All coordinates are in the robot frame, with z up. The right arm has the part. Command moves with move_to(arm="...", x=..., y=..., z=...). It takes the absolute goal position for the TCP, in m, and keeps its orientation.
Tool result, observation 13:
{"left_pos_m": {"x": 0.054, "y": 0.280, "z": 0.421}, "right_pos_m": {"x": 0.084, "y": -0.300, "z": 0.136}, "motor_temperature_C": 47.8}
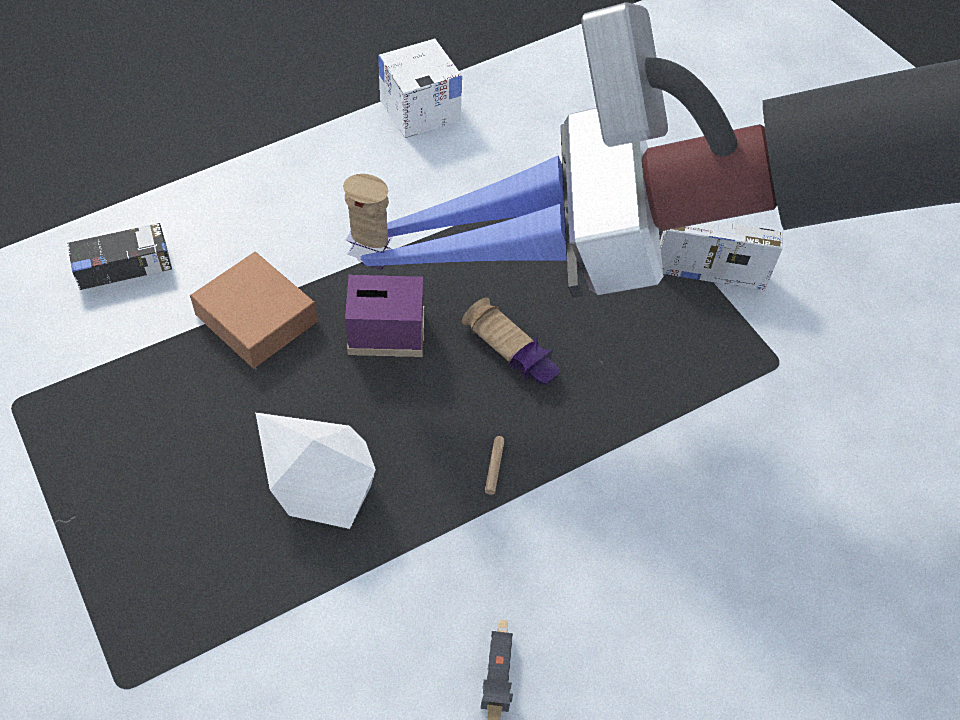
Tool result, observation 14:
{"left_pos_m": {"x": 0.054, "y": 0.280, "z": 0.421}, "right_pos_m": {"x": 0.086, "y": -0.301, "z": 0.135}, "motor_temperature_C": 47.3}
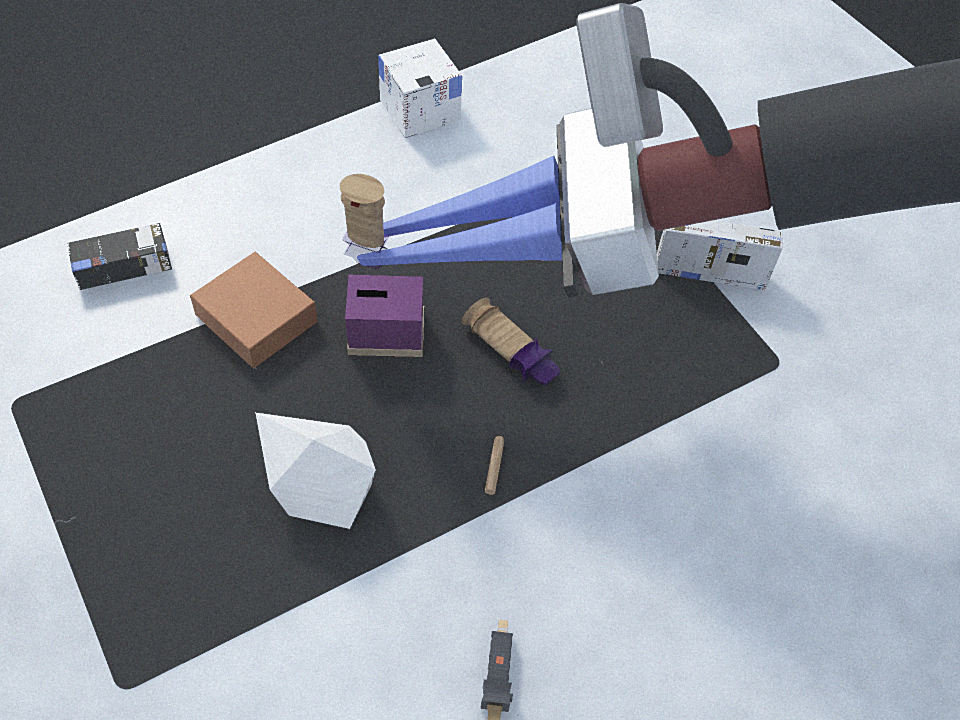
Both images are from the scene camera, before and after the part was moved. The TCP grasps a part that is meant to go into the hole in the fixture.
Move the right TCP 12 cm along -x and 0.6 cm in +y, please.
move_to(arm="right", x=-0.034, y=-0.295, z=0.135)
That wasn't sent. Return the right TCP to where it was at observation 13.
move_to(arm="right", x=0.084, y=-0.300, z=0.136)
